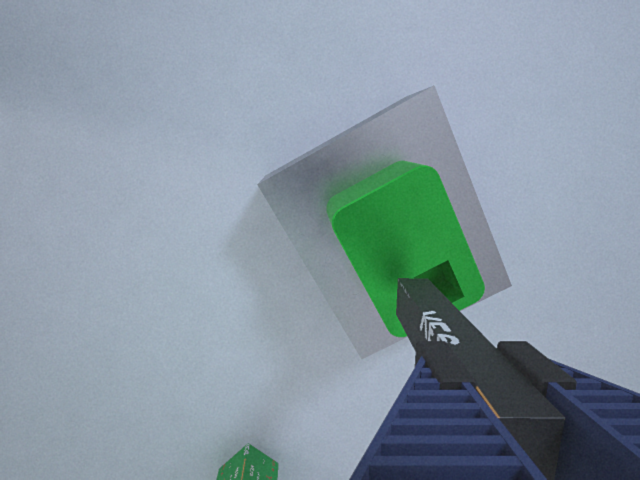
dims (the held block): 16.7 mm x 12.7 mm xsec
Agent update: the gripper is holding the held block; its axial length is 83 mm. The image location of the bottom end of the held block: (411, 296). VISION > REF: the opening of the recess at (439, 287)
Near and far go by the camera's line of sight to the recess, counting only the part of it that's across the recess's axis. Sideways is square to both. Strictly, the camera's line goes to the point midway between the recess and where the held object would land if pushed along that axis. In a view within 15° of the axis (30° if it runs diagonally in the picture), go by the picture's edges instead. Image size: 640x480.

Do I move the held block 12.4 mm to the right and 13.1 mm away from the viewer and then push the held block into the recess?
No. Swing the held block's tail end 7° away from the viewer, pivoting on its tip. Turn it 28° anticlockwise, as seen from its tail end. Then make that move, and guide it straight in.
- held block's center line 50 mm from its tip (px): (457, 360)
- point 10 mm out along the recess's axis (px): (448, 296)
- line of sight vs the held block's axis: 26°
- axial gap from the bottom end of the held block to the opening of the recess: 12.6 mm
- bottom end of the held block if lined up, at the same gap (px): (451, 299)
